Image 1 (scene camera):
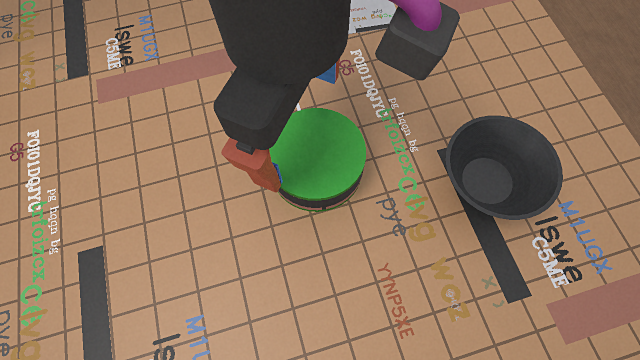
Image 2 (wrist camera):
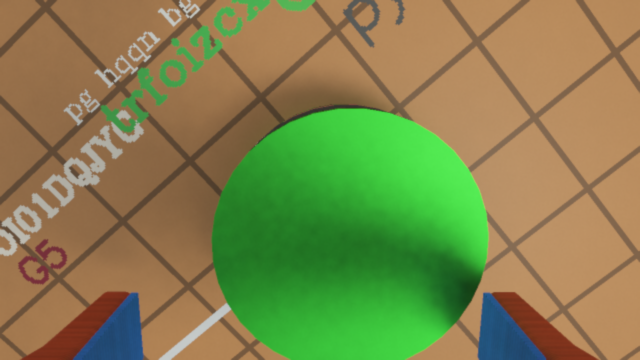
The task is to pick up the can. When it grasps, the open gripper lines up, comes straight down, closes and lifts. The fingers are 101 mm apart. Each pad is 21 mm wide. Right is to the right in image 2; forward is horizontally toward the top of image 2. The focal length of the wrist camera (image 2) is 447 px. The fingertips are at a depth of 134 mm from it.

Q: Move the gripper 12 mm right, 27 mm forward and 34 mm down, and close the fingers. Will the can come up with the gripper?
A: Yes.

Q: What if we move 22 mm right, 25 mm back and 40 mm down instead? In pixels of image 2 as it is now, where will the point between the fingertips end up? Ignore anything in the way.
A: (367, 329)

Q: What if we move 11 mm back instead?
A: (311, 357)
